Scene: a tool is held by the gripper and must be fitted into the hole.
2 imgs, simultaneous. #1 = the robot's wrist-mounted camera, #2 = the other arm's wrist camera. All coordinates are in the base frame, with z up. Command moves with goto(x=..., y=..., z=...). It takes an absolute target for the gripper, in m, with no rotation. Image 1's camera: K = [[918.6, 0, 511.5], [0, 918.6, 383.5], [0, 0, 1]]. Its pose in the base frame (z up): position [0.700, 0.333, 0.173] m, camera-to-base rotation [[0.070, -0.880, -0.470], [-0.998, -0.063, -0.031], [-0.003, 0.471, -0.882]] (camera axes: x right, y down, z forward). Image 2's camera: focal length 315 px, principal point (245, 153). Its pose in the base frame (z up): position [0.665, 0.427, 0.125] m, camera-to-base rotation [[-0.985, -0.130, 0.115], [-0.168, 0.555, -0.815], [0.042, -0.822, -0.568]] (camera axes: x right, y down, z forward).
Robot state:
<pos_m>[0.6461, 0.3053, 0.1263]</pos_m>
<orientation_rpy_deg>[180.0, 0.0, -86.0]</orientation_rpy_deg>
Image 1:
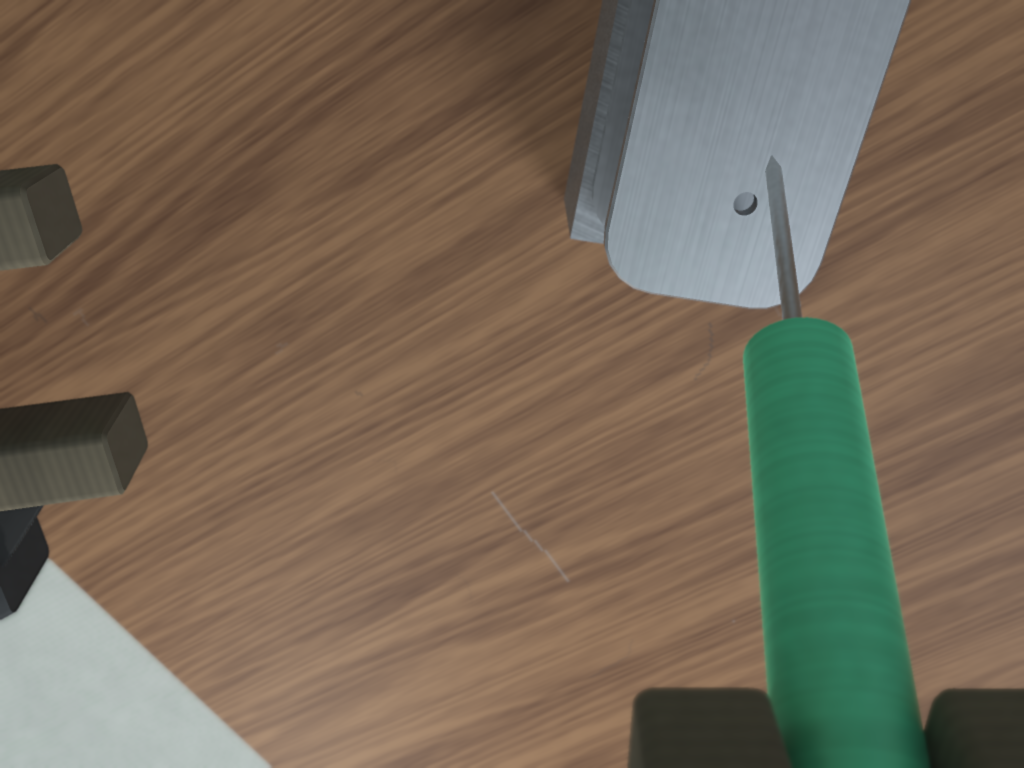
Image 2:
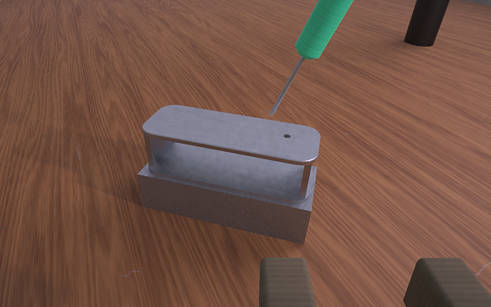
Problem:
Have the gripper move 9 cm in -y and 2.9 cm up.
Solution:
goto(x=0.6461, y=0.2153, z=0.1553)

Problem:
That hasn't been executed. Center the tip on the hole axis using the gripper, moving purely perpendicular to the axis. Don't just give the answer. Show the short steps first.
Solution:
Now at [0.6461, 0.3053, 0.1263]
Move by [-0.0090, -0.0005, 0.0000]
x: 0.6461 - 0.0090 = 0.6371
y: 0.3053 - 0.0005 = 0.3048
z: 0.1263 + 0.0000 = 0.1263
Answer: goto(x=0.6371, y=0.3048, z=0.1263)
